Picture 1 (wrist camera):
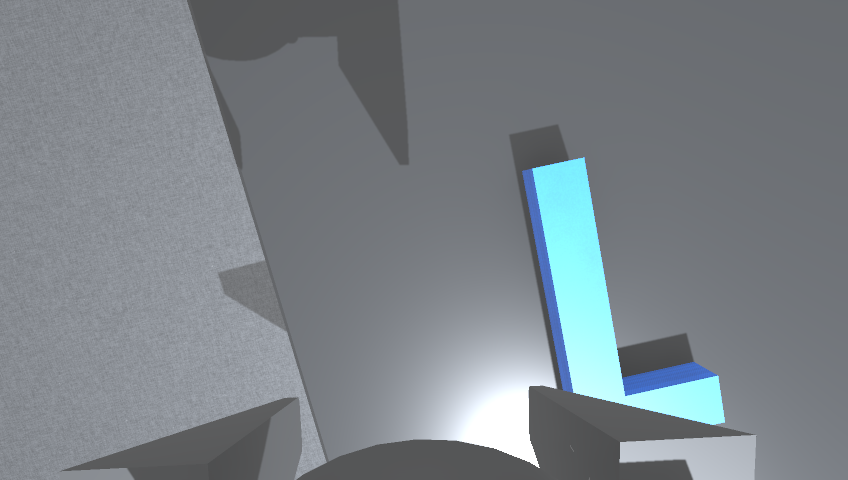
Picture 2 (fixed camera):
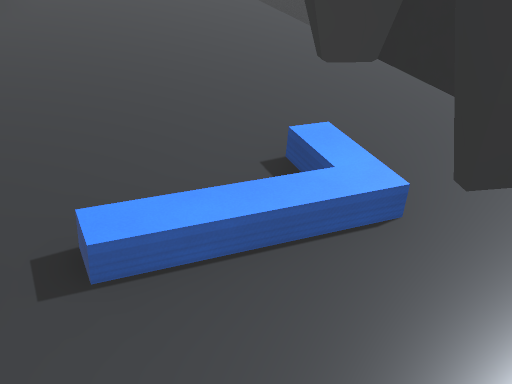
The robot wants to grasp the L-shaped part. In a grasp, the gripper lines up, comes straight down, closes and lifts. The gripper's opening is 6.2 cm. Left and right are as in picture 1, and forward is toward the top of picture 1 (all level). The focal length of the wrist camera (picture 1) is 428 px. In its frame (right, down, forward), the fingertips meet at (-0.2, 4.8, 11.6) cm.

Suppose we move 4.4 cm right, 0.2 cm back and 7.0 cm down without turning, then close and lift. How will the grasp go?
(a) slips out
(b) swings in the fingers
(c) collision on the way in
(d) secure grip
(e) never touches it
c

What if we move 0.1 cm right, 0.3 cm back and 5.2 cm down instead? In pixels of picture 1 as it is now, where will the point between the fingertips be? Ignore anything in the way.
(415, 357)
